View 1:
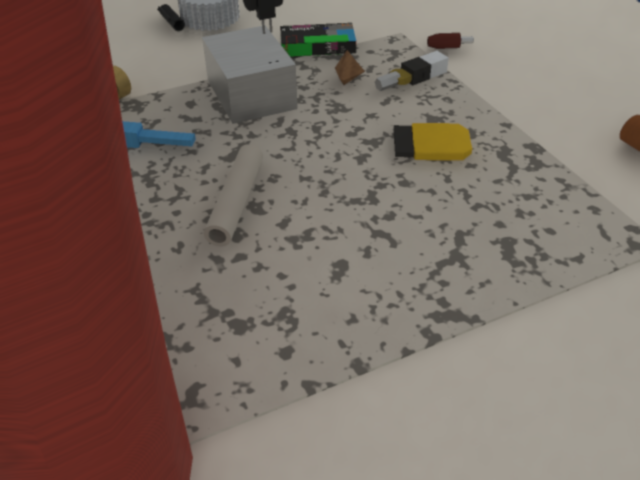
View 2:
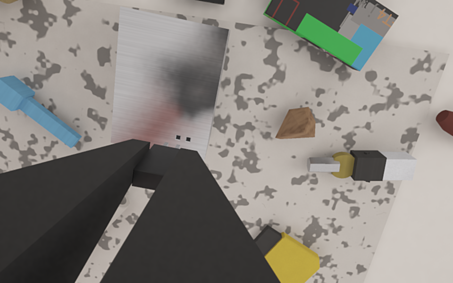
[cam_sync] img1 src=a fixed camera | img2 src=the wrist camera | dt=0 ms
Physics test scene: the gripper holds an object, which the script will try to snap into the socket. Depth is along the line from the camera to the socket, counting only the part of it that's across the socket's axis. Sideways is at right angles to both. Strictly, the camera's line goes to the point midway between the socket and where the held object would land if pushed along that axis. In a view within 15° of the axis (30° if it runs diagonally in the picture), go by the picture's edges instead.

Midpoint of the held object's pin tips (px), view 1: (267, 32)
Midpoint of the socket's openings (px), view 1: (273, 61)
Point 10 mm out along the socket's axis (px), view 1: (272, 48)
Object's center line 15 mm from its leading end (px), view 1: (265, 10)
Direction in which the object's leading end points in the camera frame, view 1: [0.03, 0.76, 0.65]
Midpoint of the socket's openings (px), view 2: (183, 138)
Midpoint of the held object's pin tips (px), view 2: (172, 145)
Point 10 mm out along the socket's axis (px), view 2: (179, 145)
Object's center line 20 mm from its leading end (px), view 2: (161, 162)
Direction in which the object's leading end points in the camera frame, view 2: [0.02, -0.30, 0.95]
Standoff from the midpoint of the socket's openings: 19.6 mm
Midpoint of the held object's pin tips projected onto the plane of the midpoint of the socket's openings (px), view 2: (180, 131)
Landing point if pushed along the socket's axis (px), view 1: (269, 59)
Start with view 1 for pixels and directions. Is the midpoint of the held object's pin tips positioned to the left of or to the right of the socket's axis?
Left
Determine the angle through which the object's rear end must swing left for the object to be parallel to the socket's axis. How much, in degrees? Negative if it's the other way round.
-1
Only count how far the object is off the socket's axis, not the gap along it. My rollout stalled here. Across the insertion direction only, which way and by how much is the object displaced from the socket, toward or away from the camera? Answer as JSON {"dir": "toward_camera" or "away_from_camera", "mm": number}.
{"dir": "away_from_camera", "mm": 2.8}
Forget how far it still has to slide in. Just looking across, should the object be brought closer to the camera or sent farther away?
closer
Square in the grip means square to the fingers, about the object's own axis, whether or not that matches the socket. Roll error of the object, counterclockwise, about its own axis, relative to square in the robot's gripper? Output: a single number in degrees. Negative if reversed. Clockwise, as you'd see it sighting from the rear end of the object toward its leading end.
0
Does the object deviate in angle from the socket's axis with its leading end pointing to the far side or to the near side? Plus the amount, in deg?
2° to the near side
